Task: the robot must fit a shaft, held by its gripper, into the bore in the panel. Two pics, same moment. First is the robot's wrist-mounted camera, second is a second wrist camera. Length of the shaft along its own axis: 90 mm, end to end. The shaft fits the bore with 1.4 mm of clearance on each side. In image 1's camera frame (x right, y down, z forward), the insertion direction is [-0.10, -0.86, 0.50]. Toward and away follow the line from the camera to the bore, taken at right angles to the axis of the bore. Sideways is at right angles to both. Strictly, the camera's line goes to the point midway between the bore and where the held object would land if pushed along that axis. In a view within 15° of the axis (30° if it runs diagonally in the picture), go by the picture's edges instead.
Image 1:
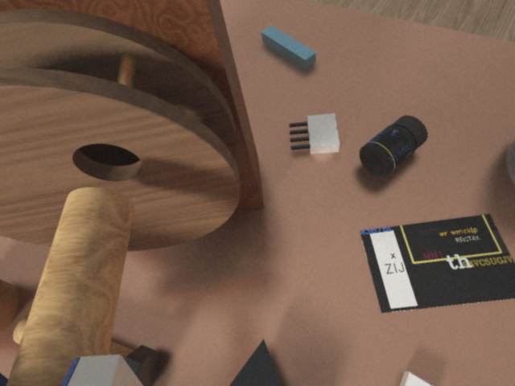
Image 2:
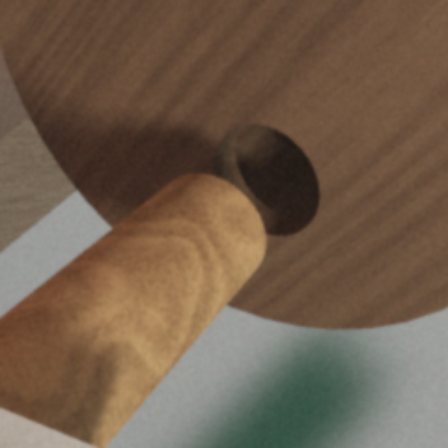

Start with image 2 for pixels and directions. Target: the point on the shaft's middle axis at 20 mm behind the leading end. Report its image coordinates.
[134, 302]
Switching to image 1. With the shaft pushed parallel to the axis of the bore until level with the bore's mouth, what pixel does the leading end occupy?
[108, 163]
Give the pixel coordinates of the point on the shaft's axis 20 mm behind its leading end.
[87, 261]
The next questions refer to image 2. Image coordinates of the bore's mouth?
[265, 181]
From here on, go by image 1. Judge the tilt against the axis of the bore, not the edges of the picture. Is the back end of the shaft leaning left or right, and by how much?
Left, 3°
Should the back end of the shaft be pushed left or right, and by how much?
Right, 3°
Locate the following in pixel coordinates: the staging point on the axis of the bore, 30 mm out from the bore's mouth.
[96, 241]
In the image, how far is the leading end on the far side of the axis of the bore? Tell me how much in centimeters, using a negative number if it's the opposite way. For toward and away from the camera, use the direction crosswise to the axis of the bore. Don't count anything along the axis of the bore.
0.0
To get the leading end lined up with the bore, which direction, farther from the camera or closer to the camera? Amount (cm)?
0.0 cm
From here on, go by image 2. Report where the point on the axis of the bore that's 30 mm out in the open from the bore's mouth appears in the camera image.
[157, 269]
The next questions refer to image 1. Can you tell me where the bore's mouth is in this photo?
[109, 164]
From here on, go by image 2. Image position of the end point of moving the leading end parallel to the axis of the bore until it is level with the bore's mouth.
[266, 182]
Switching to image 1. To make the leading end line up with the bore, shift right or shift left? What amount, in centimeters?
0.0 cm
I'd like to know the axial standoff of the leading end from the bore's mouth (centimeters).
1.7
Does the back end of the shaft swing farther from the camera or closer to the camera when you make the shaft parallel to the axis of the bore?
farther
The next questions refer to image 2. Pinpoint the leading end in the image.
[211, 227]
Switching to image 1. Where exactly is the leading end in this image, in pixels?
[102, 204]
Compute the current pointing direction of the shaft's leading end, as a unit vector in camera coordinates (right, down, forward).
[-0.06, -0.83, 0.55]
